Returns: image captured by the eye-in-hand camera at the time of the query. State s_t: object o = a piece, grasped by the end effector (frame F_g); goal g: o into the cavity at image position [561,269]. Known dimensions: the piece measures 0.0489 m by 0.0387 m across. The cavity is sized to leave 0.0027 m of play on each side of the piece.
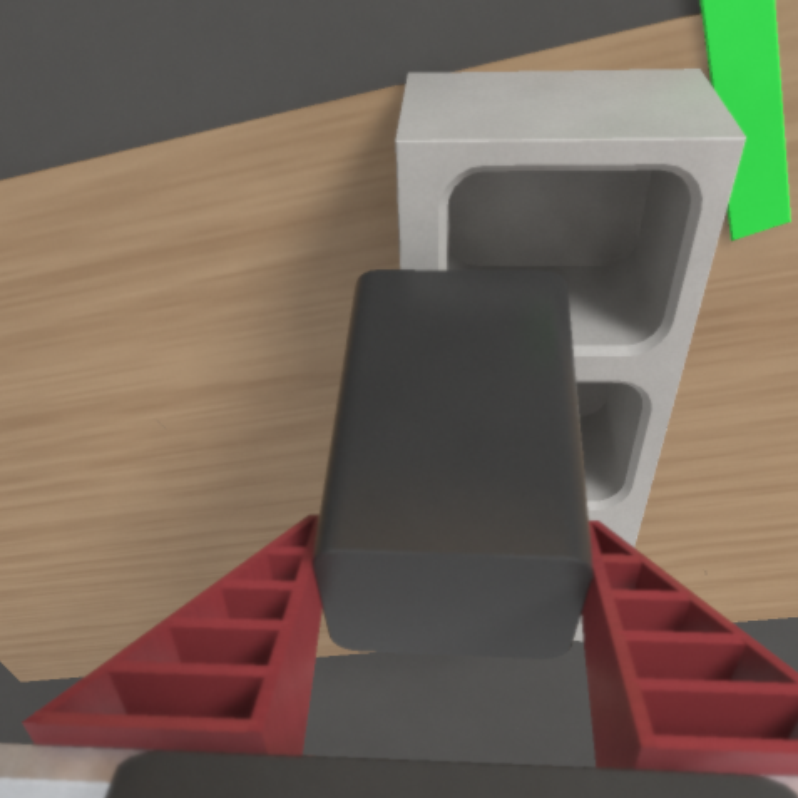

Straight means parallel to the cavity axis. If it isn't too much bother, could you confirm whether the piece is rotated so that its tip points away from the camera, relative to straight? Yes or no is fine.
No
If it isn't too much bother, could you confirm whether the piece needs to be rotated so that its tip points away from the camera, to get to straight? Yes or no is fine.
Yes
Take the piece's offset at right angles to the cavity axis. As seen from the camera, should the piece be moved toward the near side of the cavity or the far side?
near
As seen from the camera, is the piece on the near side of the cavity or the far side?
far
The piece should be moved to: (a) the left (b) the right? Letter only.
b
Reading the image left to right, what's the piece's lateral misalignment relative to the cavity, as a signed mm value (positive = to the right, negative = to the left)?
-25 mm
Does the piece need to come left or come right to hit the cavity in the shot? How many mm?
Right, 25 mm
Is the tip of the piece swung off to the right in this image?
Yes.
